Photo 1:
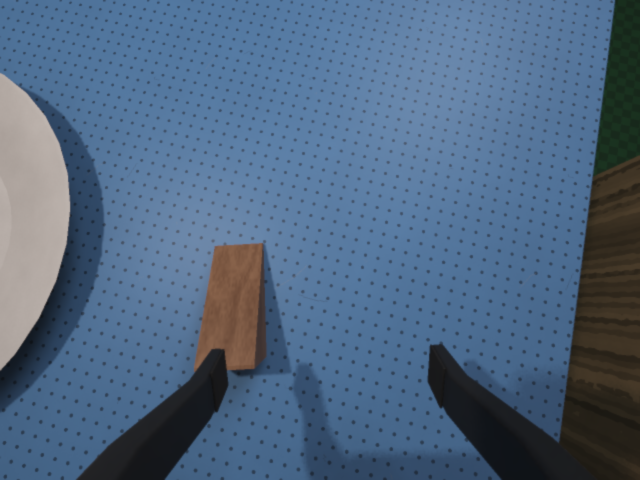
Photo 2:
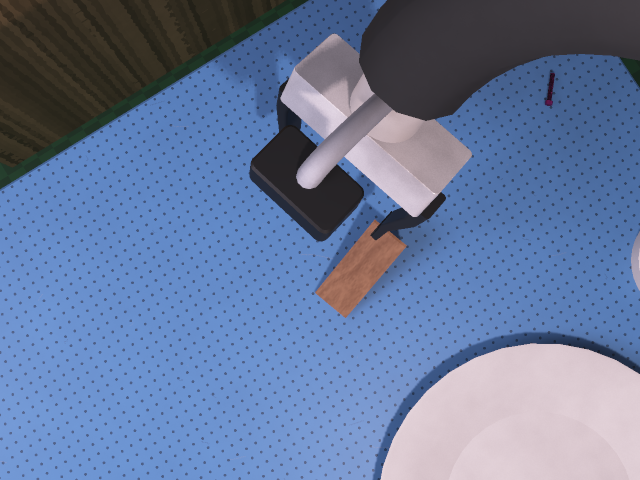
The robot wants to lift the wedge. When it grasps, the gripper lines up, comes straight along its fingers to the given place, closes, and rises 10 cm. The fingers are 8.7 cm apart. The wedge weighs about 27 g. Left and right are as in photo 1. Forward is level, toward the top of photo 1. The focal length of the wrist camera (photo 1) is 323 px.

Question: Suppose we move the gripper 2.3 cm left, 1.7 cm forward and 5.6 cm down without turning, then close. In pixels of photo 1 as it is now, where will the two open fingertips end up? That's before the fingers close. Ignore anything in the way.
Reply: (219, 318) and (360, 315)

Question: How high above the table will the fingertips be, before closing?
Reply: 0.9 cm

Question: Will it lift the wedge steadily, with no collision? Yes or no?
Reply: No

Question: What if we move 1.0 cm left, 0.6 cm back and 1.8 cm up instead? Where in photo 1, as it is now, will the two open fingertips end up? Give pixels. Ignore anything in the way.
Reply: (185, 394) and (418, 390)

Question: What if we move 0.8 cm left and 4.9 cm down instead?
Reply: (237, 349) and (387, 346)
